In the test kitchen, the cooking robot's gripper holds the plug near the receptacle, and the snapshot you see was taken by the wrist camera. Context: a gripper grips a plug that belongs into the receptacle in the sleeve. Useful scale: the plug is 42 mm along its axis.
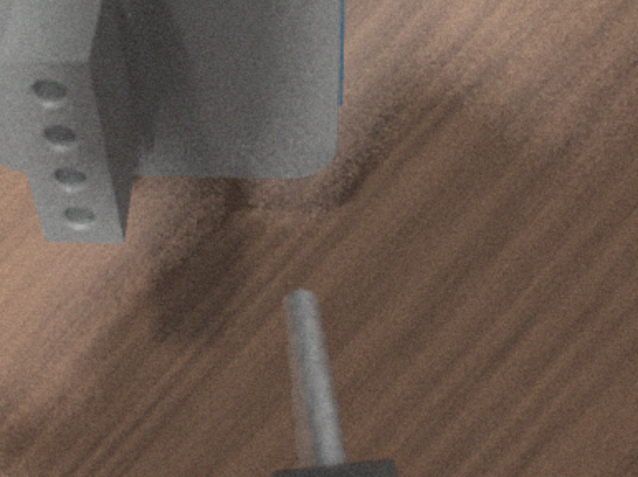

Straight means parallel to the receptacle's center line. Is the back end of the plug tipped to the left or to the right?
right
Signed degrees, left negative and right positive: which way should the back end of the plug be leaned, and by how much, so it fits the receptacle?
-8.1°
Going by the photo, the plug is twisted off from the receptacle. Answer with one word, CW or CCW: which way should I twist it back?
CW
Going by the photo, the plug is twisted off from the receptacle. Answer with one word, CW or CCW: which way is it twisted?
CCW
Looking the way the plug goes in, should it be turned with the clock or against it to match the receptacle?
With it
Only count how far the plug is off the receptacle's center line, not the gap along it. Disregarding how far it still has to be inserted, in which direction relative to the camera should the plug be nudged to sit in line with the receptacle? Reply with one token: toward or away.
away
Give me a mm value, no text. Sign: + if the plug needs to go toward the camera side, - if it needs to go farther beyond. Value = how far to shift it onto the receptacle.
-7.9
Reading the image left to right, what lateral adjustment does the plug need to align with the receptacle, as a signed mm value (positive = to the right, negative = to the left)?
-28.2 mm
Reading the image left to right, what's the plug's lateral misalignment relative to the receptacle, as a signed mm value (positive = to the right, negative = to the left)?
+28.2 mm
